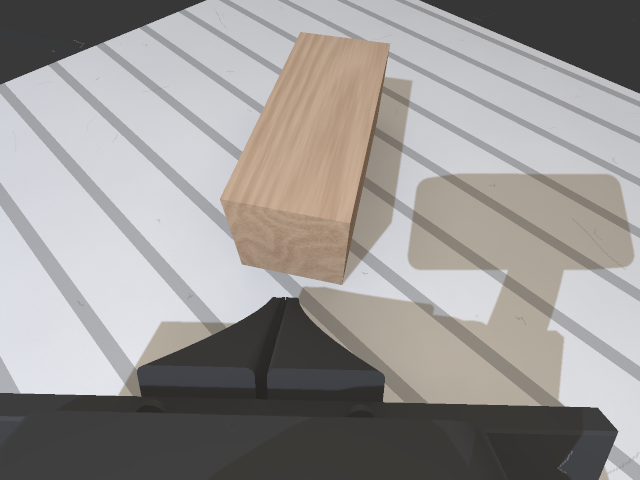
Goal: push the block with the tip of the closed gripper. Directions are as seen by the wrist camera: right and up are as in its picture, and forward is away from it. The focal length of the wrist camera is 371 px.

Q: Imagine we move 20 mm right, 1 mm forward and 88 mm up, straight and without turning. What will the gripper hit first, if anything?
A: The block
